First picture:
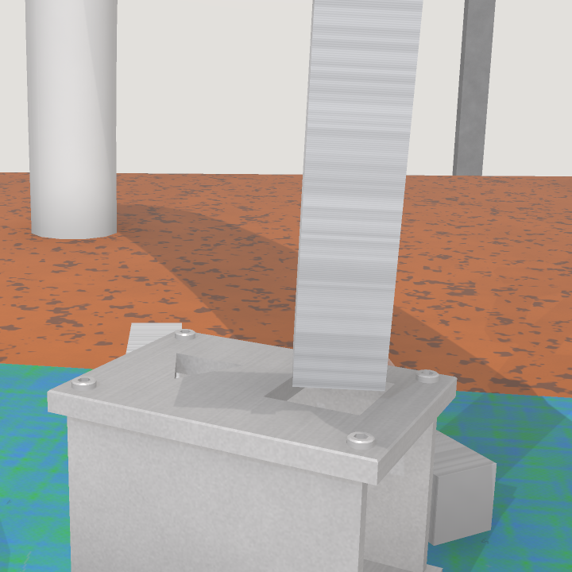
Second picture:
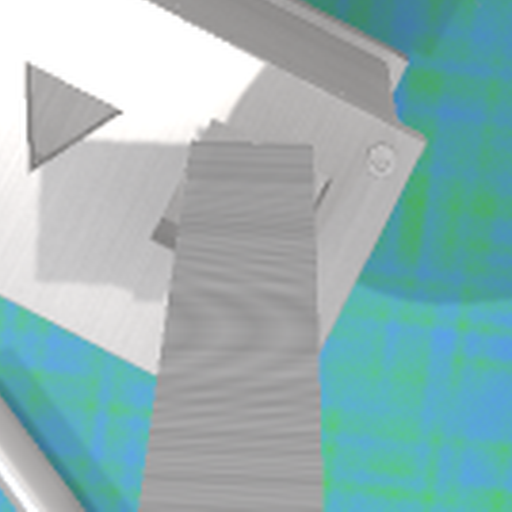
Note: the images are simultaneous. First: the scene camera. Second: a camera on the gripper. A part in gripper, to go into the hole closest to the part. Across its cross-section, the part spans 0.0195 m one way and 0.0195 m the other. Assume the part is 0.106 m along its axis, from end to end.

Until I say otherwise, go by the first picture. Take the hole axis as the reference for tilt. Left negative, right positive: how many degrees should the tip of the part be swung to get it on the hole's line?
2°
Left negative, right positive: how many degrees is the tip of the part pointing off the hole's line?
-2°
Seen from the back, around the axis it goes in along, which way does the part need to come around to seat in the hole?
Clockwise
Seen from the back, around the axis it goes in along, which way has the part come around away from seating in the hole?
Counterclockwise
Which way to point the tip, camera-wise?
Toward the camera.
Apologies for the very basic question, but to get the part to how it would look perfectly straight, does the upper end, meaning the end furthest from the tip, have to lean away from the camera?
Yes
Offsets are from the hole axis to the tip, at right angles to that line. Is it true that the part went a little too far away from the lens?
Yes
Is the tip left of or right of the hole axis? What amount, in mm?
1.2 mm right
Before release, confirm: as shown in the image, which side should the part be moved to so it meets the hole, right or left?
Left
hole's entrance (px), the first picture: (330, 389)
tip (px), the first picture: (337, 367)
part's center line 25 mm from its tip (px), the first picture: (345, 261)
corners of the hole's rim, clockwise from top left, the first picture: (263, 396), (305, 367), (395, 383), (359, 415)
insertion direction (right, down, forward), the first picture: [-0.03, 0.97, 0.24]
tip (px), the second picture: (249, 200)
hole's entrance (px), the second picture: (241, 209)
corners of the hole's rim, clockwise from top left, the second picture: (212, 117), (332, 179), (270, 301), (150, 239)
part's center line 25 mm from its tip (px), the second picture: (244, 288)
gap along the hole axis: 4.1 mm
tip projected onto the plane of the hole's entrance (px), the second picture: (250, 191)
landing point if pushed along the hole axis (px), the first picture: (336, 385)
